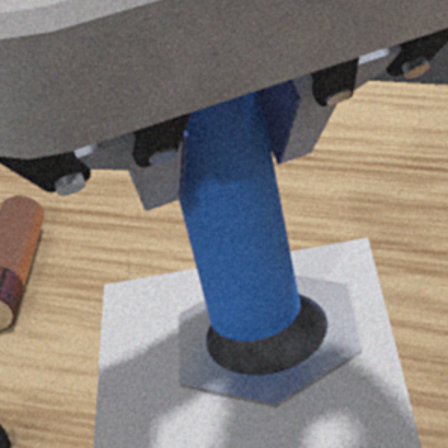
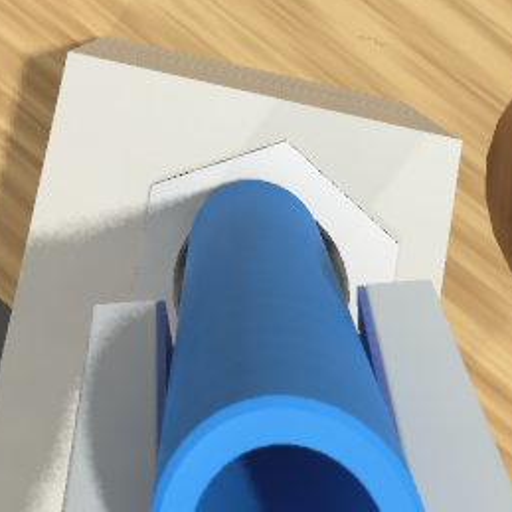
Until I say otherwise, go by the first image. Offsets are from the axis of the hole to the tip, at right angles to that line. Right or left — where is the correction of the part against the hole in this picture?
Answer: Right
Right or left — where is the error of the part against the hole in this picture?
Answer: Left
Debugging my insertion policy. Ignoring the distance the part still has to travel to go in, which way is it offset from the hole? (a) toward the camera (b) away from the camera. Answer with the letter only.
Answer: b
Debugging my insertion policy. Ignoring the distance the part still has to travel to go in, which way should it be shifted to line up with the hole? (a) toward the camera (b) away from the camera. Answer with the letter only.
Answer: a
